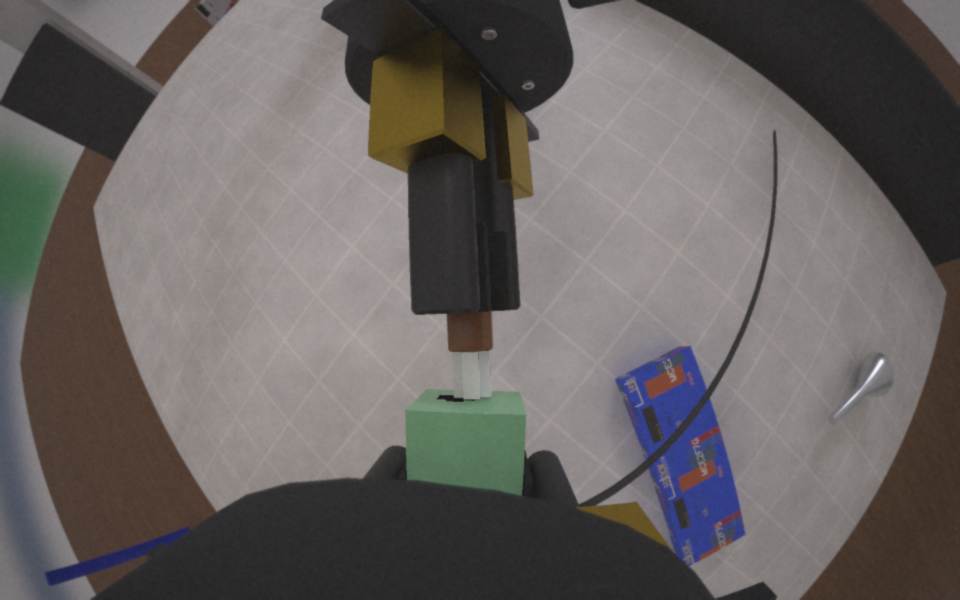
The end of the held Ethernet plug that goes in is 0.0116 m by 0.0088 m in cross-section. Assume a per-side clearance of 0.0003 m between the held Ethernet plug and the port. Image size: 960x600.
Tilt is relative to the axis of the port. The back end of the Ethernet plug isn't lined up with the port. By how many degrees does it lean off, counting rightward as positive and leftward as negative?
-3°

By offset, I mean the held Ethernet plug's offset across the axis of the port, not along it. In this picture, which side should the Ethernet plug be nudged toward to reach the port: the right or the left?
It should be nudged toward the left.

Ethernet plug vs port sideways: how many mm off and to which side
5.4 mm, right

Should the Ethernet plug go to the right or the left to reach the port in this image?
The left
